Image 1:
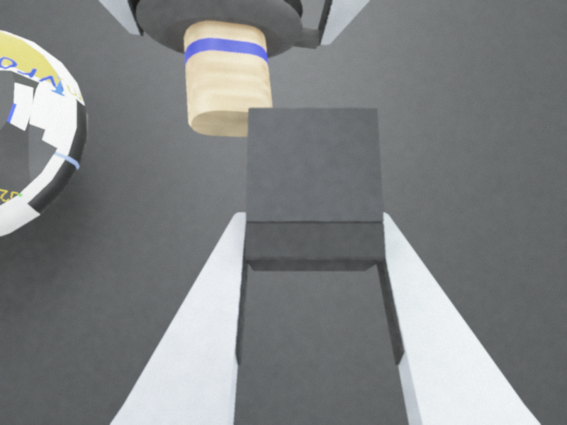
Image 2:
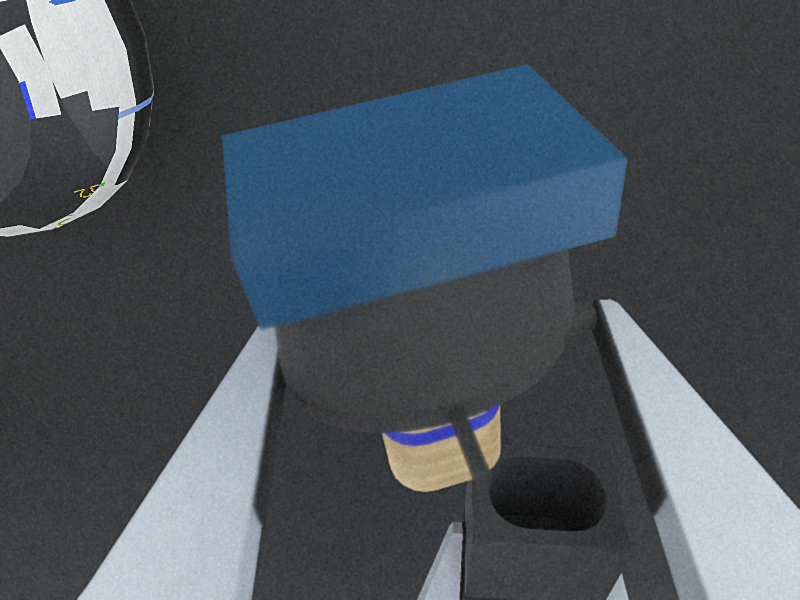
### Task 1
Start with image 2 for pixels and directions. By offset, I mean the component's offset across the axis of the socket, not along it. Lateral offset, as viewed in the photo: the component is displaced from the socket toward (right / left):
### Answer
Left

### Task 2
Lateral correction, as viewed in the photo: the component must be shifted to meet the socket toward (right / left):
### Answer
Right

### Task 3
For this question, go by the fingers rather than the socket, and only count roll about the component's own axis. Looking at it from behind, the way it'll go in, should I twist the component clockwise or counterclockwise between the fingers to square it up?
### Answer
clockwise

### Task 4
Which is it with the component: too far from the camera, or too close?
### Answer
Too far from the camera, 1.4 mm.

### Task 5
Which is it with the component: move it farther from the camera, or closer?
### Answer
Move it closer to the camera, 1.4 mm.

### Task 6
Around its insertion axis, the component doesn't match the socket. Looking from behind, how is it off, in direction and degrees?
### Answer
Counter-clockwise by 18°

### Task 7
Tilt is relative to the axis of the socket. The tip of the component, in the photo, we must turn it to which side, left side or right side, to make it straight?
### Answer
left

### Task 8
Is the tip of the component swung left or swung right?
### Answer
It's swung right.
